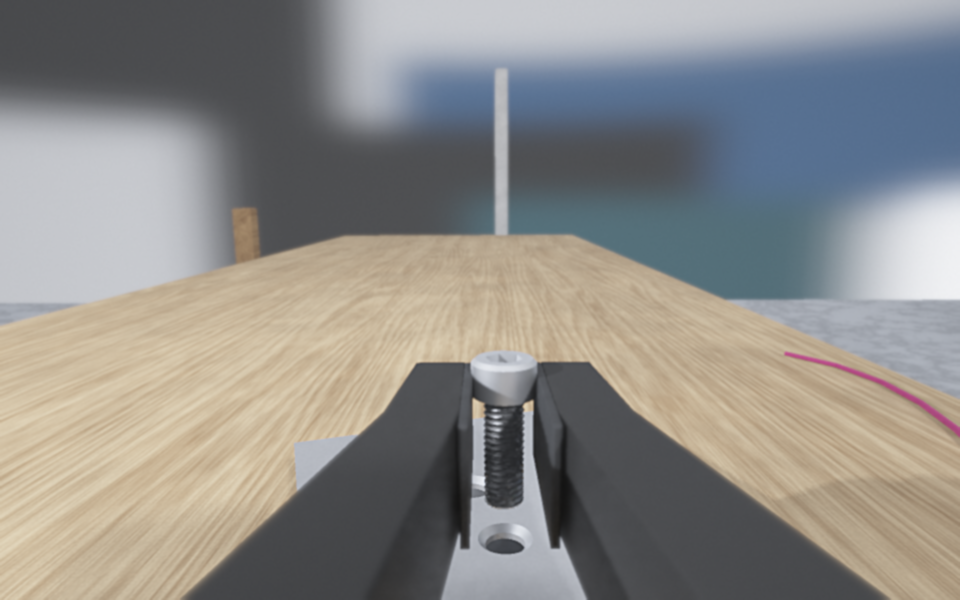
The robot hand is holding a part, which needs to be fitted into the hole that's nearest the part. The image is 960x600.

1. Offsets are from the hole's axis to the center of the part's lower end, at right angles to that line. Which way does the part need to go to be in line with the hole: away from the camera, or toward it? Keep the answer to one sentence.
It needs to go away from the camera.
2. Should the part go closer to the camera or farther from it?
Farther
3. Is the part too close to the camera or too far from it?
Too close
